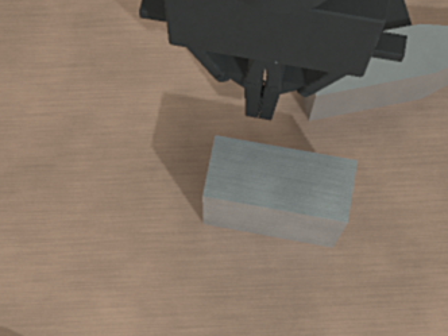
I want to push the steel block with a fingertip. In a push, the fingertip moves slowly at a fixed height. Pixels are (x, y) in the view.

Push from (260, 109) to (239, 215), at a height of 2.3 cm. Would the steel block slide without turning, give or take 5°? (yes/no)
no
